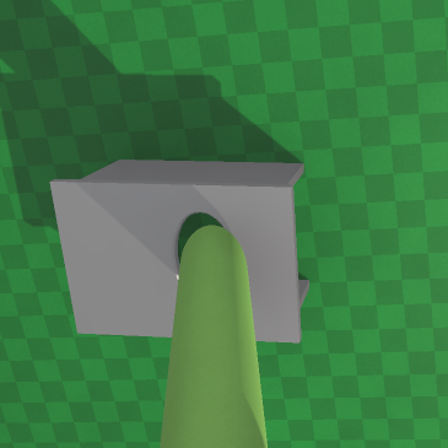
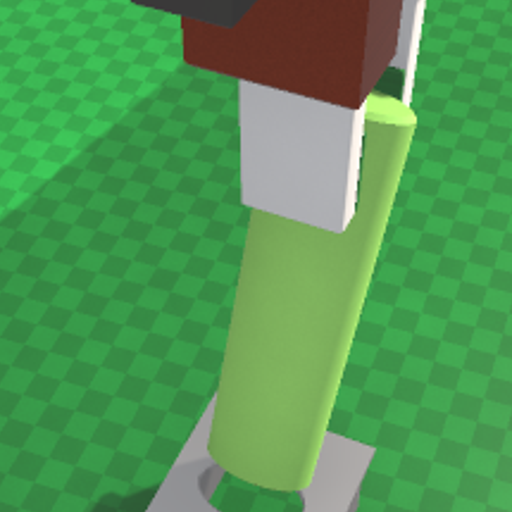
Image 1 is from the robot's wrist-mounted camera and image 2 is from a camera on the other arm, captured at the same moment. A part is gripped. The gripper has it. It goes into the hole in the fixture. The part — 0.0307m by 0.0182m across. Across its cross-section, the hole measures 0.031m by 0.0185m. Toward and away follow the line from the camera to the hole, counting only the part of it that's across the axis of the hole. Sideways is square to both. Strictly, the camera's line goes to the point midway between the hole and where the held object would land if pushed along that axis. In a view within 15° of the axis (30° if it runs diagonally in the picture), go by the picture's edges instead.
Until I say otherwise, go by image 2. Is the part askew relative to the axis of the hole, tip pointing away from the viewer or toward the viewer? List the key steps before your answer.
Tip at (258, 466)
50 mm back along its center line: (295, 310)
If it were straight, that would be at (251, 351)
The difference has a component of 48.9 px away from the viewer
At about 3.31 px/mm, that's 48.9 / 3.31 = 14.8 mm
Its rear end leans asin(14.8 / 50) = 17° that way, so its tip points toward the viewer
=> Toward
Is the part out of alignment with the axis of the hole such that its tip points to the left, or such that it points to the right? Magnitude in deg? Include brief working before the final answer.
Tip at (258, 466)
50 mm back along its center line: (295, 310)
If it were straight, that would be at (251, 351)
The difference has a component of 48.7 px to the right
At about 4.26 px/mm, that's 48.7 / 4.26 = 11.4 mm
Its rear end leans asin(11.4 / 50) = 13° that way, so its tip points to the left
=> Left, 13°
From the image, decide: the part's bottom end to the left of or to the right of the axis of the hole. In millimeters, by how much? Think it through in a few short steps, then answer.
Tip at (258, 466), hole at (250, 492)
Gap along the axis ≈ 5.9 mm
Pushed straight in, it lands at (258, 477)
Its miss has a component of 9.0 px to the right
Scale that way ≈ 3.56 px/mm
Offset = 9.0 / 3.56 = 2.5 mm
=> Right, 2.5 mm
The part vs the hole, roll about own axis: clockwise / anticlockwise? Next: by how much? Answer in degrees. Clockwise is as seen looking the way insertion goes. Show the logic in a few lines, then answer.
Across its tip, its midline runs from (213, 447) to (304, 485)
Matched to the hole, that would run from (213, 447) to (304, 485)
So it's rolled about 0°
=> 0°
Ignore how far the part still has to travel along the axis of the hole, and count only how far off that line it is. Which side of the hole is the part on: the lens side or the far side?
the far side
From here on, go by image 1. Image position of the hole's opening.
(204, 261)
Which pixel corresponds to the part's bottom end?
(214, 271)
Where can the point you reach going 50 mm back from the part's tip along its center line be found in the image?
(215, 398)
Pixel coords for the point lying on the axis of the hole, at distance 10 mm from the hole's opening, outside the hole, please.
(189, 278)
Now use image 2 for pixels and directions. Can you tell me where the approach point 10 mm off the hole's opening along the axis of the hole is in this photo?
(249, 473)
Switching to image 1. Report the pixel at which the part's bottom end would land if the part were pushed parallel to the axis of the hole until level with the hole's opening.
(222, 262)
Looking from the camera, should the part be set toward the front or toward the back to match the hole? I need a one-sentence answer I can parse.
It should be set toward the back.
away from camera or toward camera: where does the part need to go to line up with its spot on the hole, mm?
away from camera, 3.5 mm
